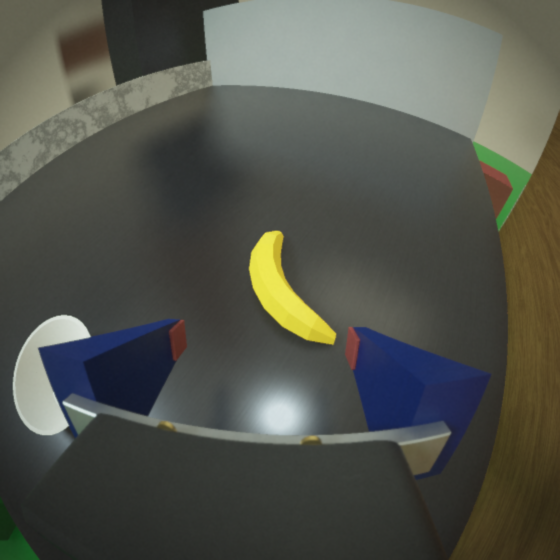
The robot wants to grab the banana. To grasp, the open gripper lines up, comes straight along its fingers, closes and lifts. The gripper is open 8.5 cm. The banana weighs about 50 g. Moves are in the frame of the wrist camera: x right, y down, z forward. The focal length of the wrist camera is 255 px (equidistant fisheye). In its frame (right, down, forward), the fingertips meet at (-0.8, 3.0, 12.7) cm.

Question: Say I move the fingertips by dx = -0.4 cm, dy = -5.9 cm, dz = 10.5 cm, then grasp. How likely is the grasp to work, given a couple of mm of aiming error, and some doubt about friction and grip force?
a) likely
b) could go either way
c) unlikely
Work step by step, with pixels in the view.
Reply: Open fingertips: (221, 247) and (312, 250)
Their height above the table: 1.5 cm
Way in: clear.
The fingers overlap it by 2.3 cm from their tips.
Width at the pads: 2.6 cm
Once gripped, the pads press on it head-on.
Weight: about 50 g
Center of mass: (277, 281)
The pads can hold that.
Answer: a
